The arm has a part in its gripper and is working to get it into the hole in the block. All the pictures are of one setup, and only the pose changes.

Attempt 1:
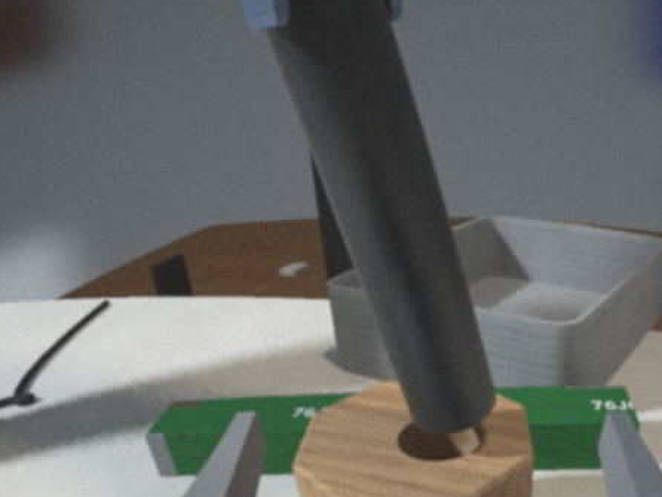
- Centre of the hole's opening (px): [438, 437]

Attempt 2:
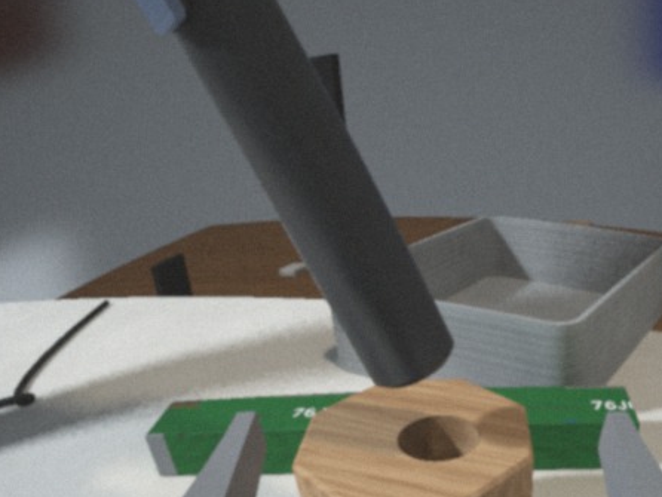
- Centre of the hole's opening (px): [438, 437]

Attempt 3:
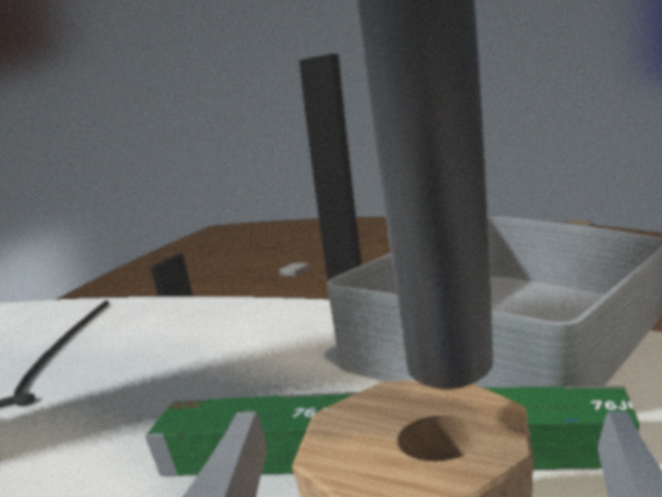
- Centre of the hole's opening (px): [438, 437]

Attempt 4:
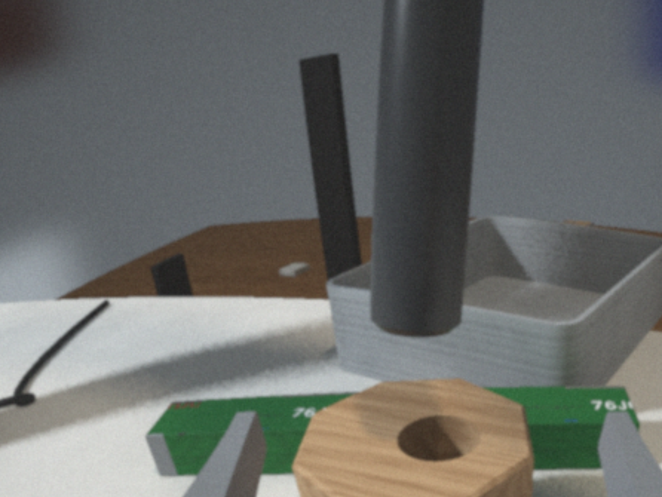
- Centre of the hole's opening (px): [438, 437]

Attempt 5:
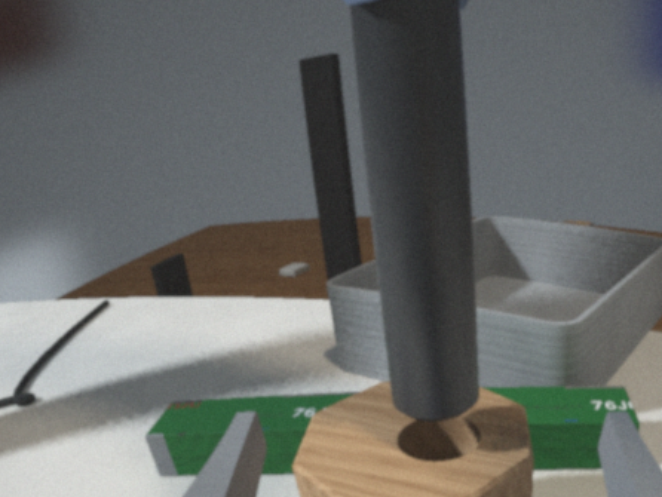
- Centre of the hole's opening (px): [438, 437]

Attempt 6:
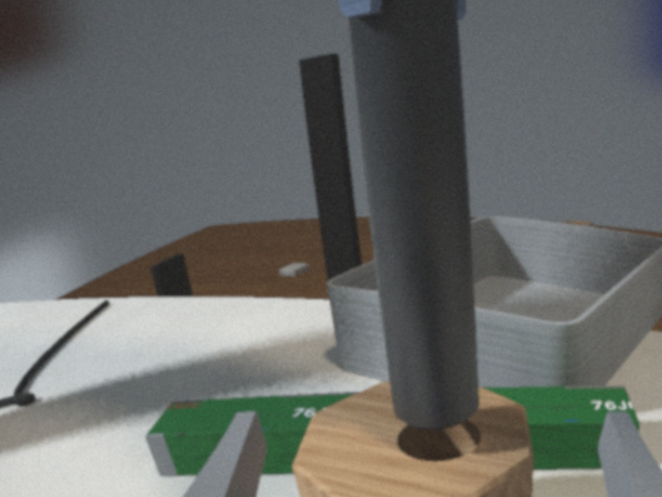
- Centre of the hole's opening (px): [438, 437]

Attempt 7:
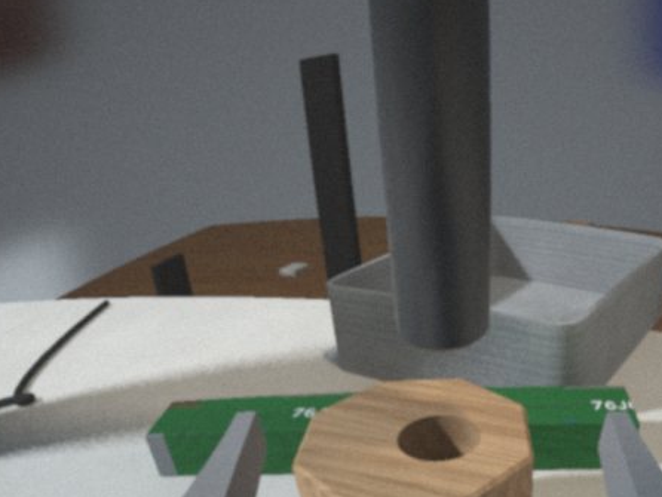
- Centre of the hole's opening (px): [438, 437]

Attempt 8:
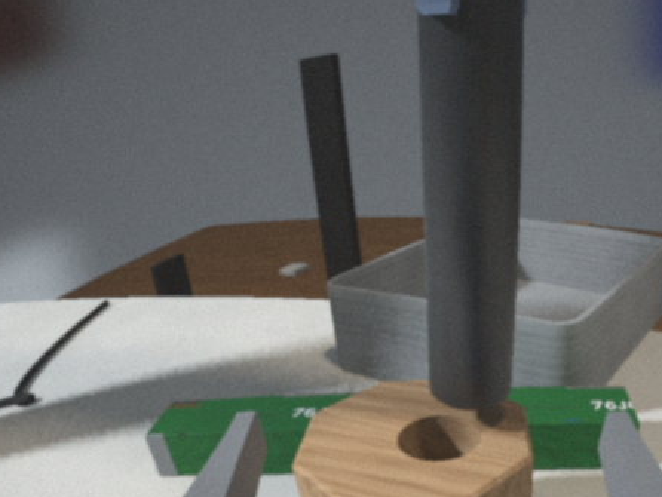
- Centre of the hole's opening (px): [438, 437]
